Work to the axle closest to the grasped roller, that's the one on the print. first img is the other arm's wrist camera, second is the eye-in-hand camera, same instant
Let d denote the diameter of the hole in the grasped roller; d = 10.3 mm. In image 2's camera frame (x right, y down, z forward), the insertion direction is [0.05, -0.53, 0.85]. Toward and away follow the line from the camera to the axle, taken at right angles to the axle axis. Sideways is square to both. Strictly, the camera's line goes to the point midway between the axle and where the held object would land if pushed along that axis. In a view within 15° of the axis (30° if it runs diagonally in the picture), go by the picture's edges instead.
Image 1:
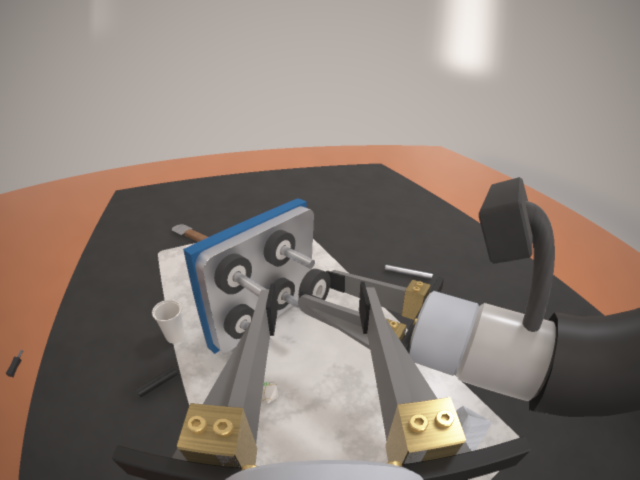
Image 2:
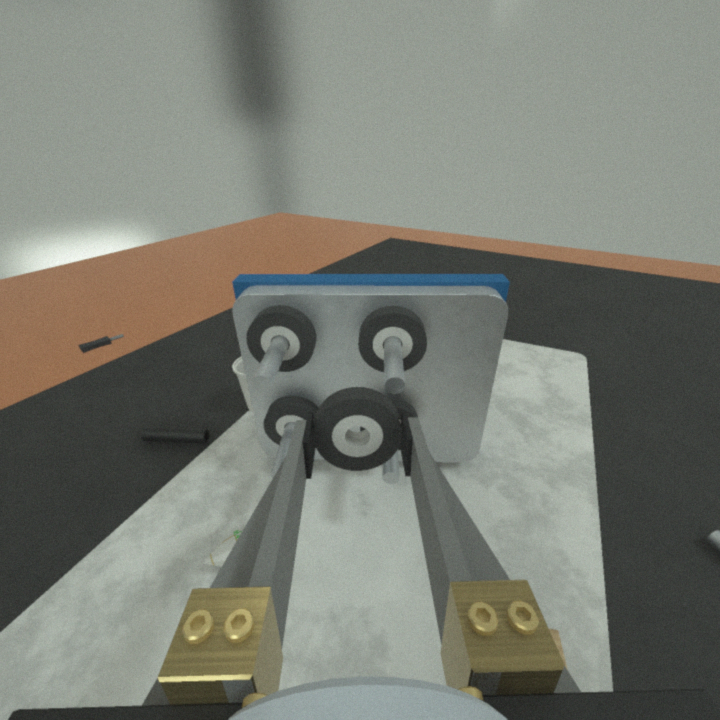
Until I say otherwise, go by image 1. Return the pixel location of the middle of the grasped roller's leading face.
(310, 287)

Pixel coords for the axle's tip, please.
(312, 264)

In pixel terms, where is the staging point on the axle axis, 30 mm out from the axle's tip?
(338, 277)

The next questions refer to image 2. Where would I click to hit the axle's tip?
(394, 385)

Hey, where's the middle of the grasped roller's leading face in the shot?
(357, 422)

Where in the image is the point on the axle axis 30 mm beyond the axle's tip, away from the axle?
(397, 432)

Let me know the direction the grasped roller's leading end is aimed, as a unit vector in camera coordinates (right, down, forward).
[-0.02, -0.43, 0.90]

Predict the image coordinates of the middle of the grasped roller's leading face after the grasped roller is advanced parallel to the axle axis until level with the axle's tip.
(358, 405)

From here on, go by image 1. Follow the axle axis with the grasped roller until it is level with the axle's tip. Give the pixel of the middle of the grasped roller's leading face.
(300, 282)

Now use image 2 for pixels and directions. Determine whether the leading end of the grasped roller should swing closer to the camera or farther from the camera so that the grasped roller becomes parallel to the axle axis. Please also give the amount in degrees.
Closer, 6.4 degrees

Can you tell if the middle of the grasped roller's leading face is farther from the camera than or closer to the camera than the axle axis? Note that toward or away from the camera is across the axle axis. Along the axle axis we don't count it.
Farther

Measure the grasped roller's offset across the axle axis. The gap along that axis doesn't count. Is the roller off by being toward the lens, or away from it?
Away from the lens, 11.5 mm.
